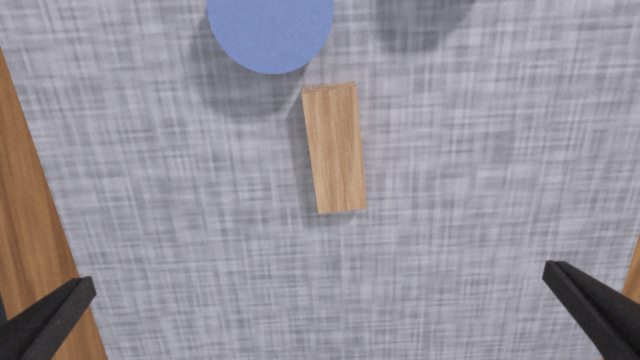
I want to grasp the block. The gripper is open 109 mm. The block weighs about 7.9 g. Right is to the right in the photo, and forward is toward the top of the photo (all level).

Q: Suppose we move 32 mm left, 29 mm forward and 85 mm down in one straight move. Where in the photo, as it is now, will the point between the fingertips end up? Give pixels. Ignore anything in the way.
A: [234, 85]

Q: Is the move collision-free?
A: Yes
